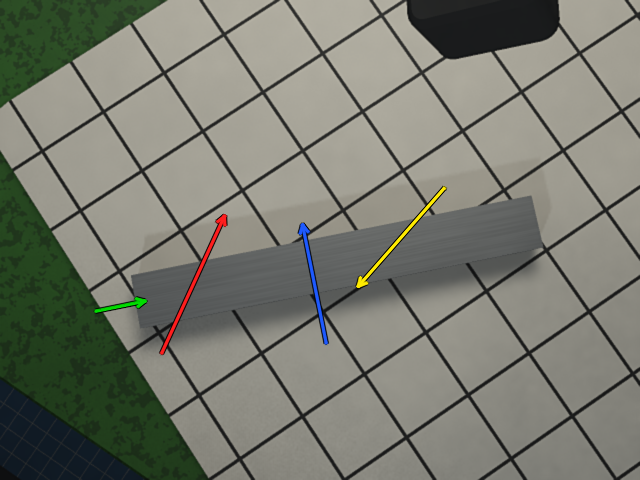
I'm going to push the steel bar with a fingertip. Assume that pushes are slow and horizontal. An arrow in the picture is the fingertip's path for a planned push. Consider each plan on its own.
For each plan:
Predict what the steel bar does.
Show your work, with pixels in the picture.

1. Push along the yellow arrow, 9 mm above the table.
Center of mass: (337, 262)
Path: (444, 188) to (358, 286)
Looking along the push, its line passes 17 mm left of the center of mass.
Pushing on the left turns it clockwise.
Answer: It slides, and turns clockwise by about 20° (seen from above).

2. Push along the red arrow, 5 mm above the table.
Center of mass: (337, 262)
Path: (161, 353) to (224, 216)
Looking along the push, its line passes 64 mm left of the center of mass.
Pushing on the left turns it clockwise.
Answer: It slides, and turns clockwise by about 30° (seen from above).

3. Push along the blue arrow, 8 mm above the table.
Center of mass: (337, 262)
Path: (326, 343) to (302, 224)
Looking along the push, its line passes 14 mm left of the center of mass.
Pushing on the left turns it clockwise.
Answer: It slides, and turns clockwise by about 25° (seen from above).
